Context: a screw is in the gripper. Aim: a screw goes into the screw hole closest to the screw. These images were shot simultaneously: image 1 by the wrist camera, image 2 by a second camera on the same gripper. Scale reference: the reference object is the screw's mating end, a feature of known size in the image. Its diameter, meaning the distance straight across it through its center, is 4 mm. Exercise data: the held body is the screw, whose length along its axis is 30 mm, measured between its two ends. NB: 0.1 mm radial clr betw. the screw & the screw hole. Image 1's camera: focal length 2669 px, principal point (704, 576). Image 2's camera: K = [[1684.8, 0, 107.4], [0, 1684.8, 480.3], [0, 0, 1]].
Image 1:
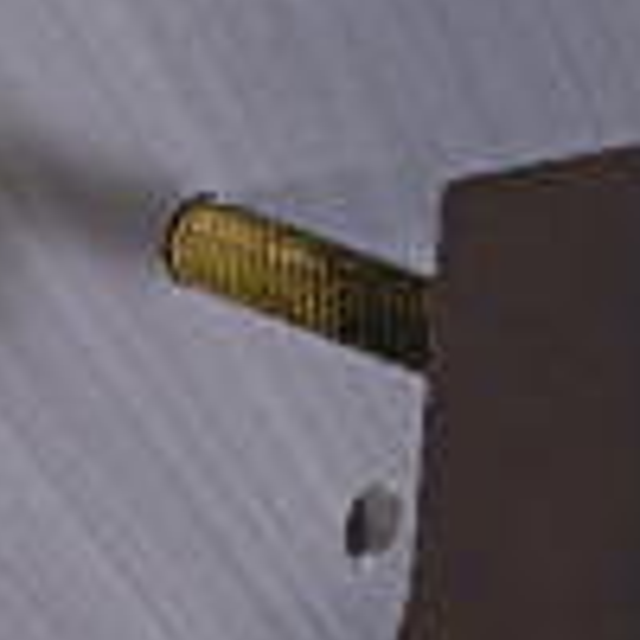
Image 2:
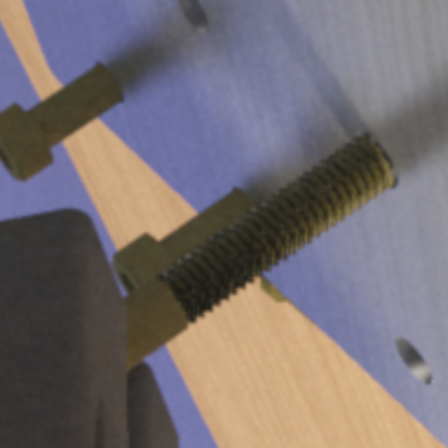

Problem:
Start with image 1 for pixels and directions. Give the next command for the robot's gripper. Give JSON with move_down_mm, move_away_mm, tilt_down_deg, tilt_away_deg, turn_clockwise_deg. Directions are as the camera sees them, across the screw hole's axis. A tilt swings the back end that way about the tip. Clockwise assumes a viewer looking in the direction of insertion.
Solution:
{"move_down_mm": 0.0, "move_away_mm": 0.0, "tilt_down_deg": 0, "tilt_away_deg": 0, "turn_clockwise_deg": 0}
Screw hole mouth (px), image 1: (199, 240)
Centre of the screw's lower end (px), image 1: (202, 242)
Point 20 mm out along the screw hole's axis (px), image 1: (564, 373)
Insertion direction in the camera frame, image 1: [-0.81, -0.32, 0.49]
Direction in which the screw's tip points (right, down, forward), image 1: [-0.81, -0.33, 0.49]
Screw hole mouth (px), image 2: (376, 160)
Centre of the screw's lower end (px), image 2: (374, 160)
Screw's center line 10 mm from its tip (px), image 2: (248, 249)
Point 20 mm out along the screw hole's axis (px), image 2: (119, 337)
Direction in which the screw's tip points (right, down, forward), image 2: [0.81, -0.57, 0.13]
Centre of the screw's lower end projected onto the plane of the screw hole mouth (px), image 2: (376, 159)
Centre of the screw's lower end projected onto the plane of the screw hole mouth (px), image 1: (200, 241)
